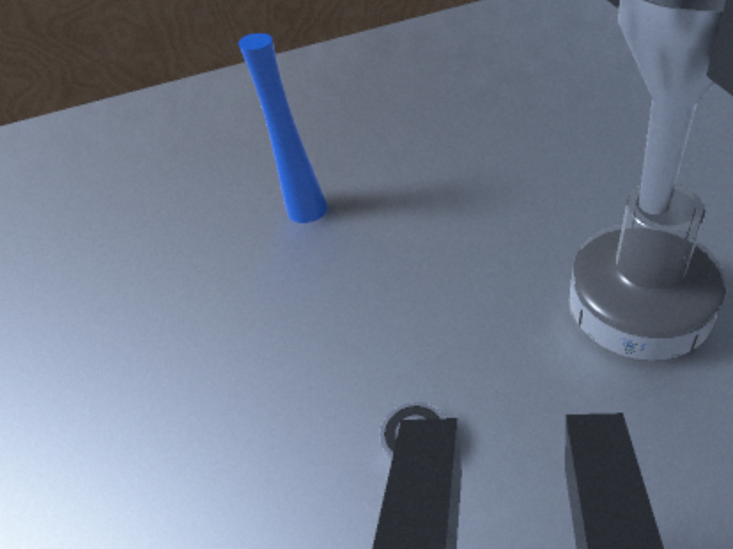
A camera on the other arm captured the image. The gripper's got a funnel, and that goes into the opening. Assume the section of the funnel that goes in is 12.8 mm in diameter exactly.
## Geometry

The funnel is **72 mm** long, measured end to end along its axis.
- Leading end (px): [654, 204]
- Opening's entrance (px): [665, 205]
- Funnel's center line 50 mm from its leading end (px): [681, 63]
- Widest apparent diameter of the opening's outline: 60 px
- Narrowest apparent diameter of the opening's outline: 38 px
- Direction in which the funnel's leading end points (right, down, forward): [0.03, 0.69, 0.72]
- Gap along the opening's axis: 2 mm
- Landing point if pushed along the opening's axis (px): [652, 210]
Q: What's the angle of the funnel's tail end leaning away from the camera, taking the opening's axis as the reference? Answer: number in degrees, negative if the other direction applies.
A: +2.5
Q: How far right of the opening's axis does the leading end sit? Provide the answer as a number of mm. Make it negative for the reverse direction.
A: -4
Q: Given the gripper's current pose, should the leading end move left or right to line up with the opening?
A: Right
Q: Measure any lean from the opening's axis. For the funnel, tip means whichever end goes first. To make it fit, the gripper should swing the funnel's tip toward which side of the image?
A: Left
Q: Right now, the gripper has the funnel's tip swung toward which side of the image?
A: Right
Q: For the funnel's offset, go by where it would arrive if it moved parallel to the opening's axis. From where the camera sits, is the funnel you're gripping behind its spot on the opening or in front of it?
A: In front
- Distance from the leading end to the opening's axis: 5 mm
